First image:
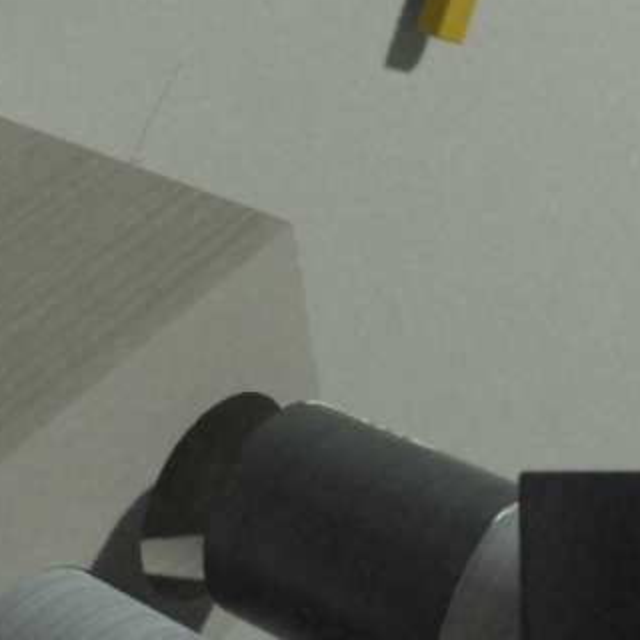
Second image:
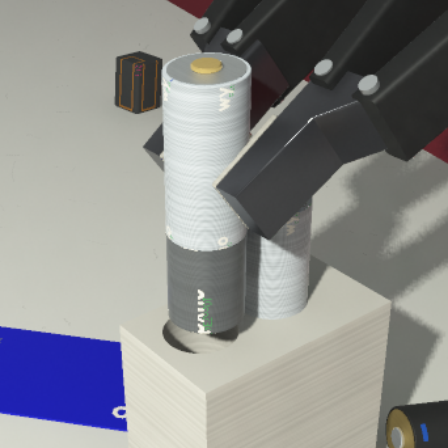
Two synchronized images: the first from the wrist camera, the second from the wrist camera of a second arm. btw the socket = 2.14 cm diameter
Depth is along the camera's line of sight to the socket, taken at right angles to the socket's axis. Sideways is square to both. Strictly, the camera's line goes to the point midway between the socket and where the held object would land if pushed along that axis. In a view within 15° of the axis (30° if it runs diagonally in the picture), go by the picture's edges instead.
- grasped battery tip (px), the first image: [276, 505]
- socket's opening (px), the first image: [219, 496]
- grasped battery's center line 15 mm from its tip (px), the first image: [401, 563]
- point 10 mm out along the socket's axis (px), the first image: [297, 534]
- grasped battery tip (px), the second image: [206, 312]
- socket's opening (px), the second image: [200, 330]
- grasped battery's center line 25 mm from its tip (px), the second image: [206, 233]
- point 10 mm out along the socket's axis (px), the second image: [200, 301]
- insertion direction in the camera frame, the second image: [0.06, 0.82, 0.58]
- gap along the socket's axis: 0.78 cm
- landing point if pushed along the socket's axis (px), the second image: [206, 335]
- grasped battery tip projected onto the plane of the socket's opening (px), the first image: [215, 476]
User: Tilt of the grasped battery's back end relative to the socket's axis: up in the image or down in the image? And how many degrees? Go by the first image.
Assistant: 0.8° up
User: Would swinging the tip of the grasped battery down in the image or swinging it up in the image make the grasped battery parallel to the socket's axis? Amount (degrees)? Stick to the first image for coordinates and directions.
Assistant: 0.8° up
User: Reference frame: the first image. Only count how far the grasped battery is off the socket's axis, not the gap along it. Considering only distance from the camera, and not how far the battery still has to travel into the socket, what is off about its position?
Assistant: It is too close to the camera
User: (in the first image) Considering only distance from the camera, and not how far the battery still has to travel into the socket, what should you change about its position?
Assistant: Move it farther from the camera
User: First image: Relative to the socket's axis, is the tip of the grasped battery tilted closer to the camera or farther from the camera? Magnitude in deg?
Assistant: 1.0° farther
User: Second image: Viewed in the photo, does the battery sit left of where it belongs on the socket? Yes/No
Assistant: No
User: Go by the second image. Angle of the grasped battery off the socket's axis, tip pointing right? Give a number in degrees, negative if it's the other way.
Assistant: -0.8
